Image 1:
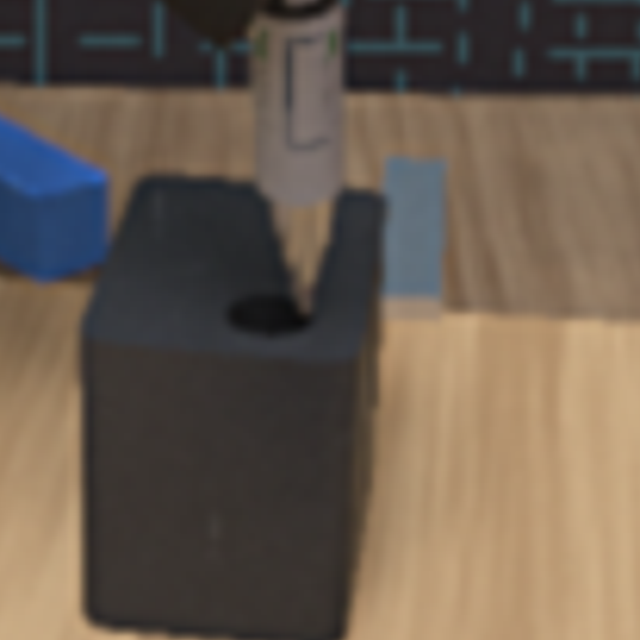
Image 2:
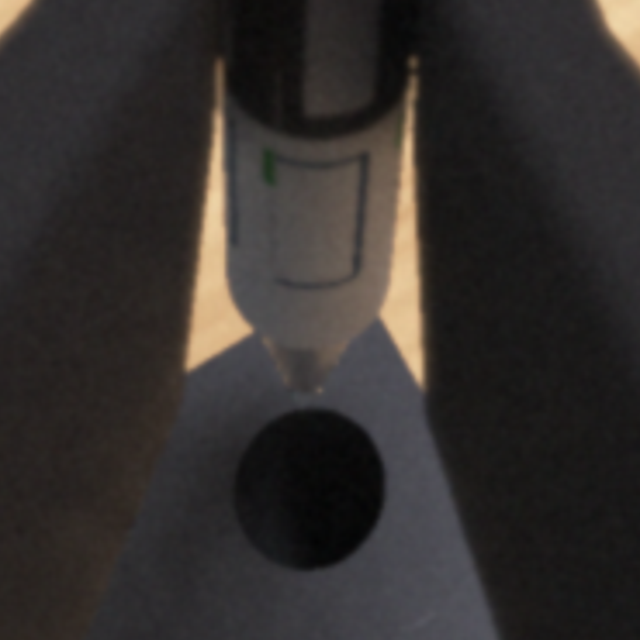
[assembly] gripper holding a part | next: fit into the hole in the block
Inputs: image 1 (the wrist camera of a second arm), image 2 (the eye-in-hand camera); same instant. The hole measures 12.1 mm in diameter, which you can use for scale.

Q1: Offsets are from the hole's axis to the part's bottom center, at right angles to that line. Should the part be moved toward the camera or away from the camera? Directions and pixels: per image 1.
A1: away from the camera

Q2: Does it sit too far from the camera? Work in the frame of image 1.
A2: No.

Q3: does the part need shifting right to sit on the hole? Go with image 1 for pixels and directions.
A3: no

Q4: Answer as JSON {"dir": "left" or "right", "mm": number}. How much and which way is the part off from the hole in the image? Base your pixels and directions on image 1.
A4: {"dir": "right", "mm": 4.7}

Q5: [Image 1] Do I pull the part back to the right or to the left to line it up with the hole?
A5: left

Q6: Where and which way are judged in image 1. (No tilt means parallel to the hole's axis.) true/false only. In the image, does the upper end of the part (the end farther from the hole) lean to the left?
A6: true

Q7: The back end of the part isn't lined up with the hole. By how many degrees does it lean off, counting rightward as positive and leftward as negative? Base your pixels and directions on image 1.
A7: -3°

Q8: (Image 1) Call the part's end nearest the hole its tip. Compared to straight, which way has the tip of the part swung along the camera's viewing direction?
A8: Away from the camera
